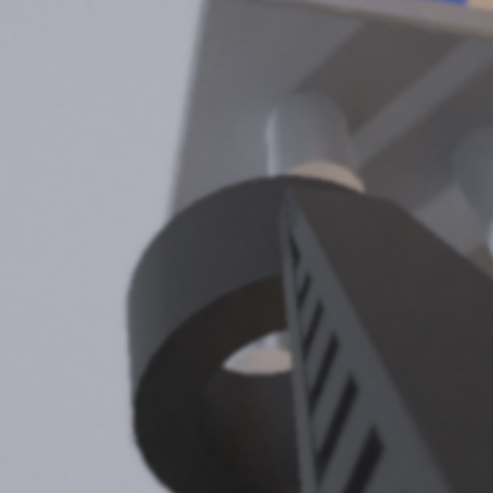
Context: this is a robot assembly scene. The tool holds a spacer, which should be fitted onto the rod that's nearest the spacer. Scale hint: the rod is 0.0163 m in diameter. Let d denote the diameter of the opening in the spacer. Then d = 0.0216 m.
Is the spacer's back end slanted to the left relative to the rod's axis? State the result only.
No
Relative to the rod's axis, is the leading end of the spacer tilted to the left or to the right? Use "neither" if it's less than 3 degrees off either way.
Left
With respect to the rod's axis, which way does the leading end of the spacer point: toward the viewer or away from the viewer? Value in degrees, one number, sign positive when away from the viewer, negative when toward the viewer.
-4
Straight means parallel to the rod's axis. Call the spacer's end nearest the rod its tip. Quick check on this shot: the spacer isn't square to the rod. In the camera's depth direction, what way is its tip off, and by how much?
Toward the camera, 4°
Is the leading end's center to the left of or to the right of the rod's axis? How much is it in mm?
Left, 7.5 mm
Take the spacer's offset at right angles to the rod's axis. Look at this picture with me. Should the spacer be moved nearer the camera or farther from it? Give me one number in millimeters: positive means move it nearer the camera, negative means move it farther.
-9.9 mm
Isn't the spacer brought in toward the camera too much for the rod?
Yes
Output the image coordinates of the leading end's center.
(270, 303)
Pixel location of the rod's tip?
(316, 205)
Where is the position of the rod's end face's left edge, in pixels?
(269, 210)
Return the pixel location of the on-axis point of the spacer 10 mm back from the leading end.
(288, 358)
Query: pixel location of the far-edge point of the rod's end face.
(319, 246)
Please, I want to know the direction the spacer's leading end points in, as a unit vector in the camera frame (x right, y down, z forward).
[-0.06, -0.53, 0.84]
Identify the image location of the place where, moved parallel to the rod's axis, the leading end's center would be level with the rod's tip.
(268, 157)
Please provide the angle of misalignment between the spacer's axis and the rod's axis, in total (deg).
11 degrees
